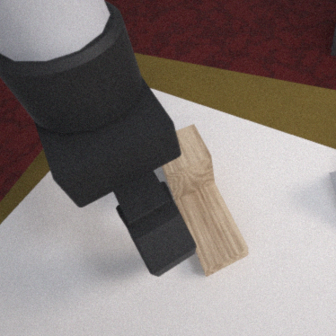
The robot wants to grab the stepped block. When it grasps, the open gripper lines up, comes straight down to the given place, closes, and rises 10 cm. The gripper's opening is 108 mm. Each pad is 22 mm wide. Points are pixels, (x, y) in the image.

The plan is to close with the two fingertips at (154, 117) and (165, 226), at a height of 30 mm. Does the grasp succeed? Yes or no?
Yes
